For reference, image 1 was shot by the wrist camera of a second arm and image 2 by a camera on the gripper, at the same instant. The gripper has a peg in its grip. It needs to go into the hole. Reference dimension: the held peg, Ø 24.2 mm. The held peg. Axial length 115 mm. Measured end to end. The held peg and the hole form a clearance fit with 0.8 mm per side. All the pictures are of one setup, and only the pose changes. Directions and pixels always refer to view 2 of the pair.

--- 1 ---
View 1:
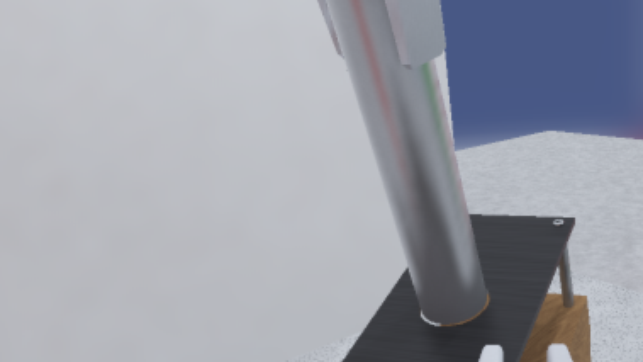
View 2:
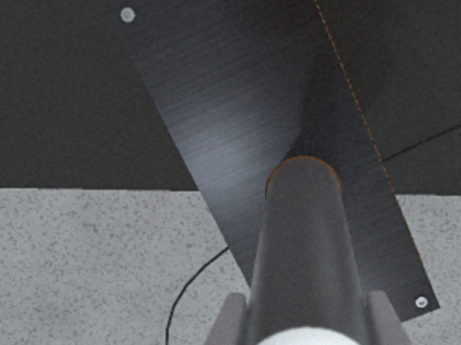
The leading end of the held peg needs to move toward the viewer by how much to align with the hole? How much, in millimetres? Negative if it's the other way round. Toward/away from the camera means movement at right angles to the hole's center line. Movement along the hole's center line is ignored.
0.0
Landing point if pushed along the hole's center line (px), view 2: (303, 193)

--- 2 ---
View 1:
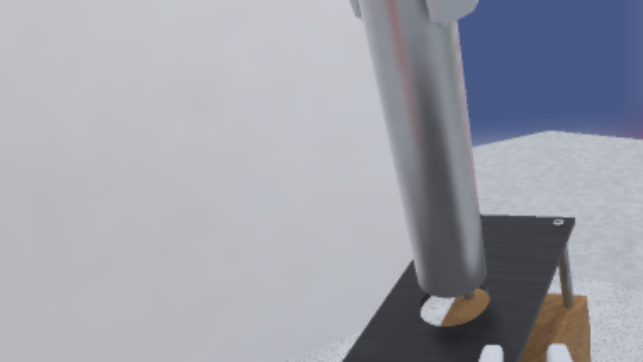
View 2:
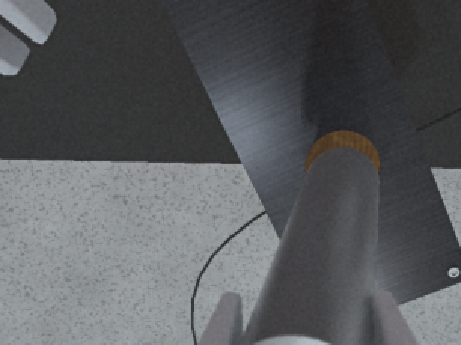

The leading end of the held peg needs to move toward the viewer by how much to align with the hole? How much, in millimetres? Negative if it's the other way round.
1.7
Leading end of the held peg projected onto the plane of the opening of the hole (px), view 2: (340, 172)

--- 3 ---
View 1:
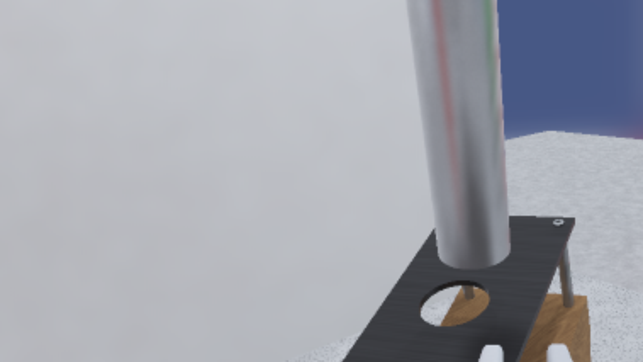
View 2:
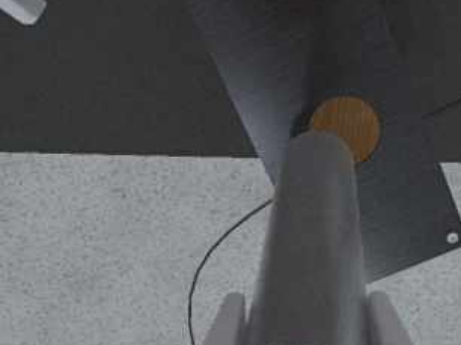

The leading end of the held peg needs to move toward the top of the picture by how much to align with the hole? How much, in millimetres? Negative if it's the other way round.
6.2
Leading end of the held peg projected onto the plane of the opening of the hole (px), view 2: (315, 150)

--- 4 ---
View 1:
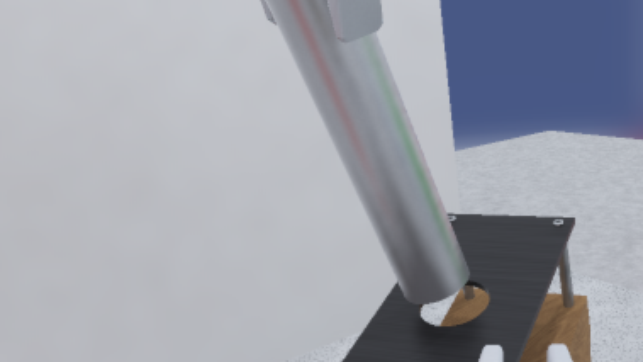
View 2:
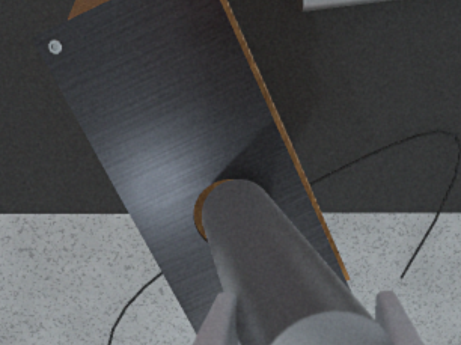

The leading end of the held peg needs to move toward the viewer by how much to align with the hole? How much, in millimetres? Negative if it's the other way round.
-3.3
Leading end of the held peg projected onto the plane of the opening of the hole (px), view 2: (238, 206)

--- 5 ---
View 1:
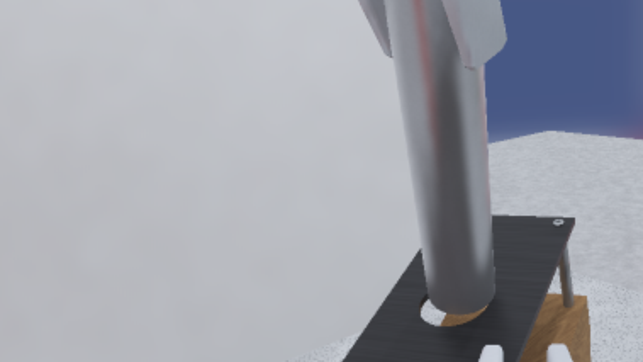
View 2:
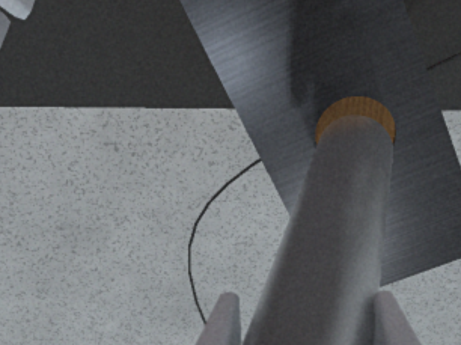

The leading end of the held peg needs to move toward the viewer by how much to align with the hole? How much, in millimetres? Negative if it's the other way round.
4.3
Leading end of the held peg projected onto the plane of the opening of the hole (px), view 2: (354, 148)
